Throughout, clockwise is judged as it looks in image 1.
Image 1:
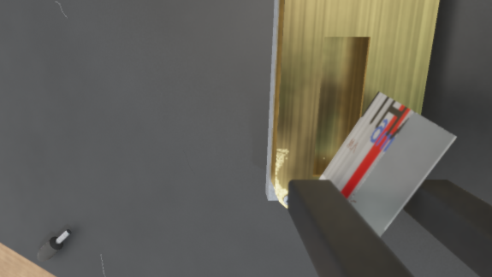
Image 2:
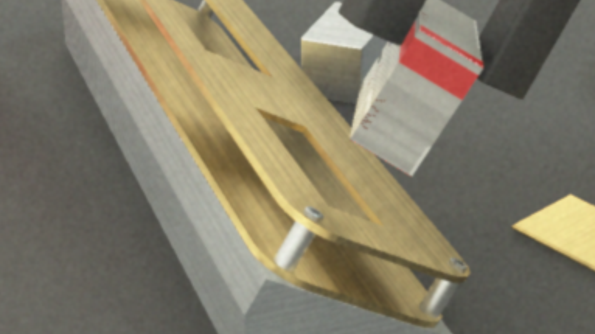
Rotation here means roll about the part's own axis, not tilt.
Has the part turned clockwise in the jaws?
yes

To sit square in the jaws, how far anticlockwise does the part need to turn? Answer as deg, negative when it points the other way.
28.4
